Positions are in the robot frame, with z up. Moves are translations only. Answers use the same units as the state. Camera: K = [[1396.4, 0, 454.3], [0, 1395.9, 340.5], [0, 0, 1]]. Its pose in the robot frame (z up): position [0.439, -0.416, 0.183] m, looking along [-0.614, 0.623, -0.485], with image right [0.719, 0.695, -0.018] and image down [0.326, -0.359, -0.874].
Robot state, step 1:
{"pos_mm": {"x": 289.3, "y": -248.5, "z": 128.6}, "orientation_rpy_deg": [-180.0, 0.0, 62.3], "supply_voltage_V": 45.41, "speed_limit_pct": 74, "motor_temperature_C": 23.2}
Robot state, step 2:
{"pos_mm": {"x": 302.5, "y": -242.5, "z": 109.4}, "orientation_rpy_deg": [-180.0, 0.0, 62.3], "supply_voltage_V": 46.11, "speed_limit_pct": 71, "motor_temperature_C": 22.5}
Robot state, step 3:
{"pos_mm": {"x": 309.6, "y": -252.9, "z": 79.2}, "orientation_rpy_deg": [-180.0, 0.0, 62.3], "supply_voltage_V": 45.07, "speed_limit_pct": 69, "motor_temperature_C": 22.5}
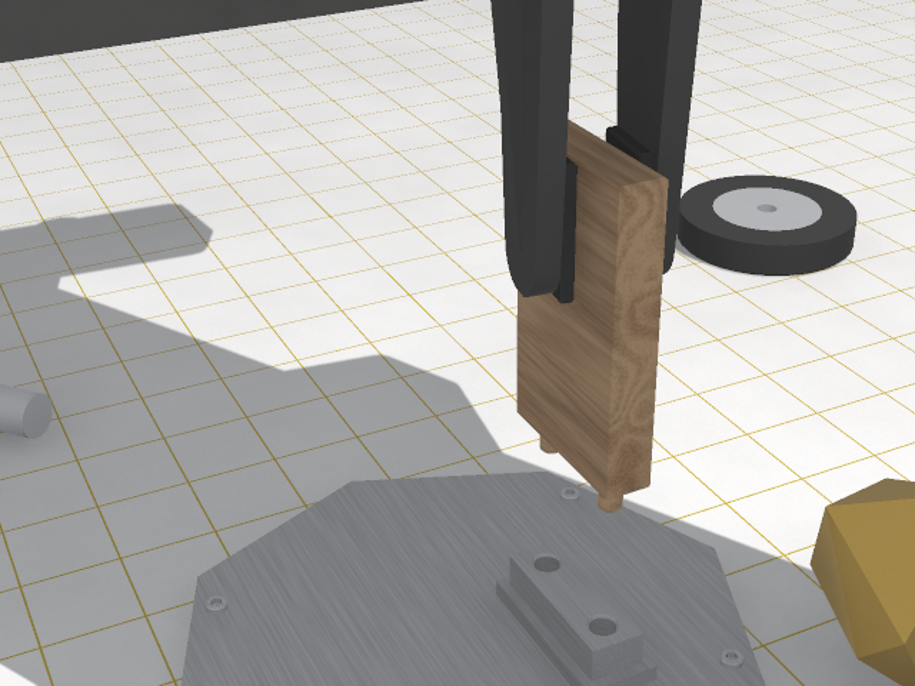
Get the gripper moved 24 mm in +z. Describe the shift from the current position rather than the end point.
{"x": 0.0, "y": 0.0, "z": 24.0}

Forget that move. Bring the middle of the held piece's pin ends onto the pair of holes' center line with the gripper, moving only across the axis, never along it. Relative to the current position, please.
{"x": -0.3, "y": -0.3, "z": 0.0}
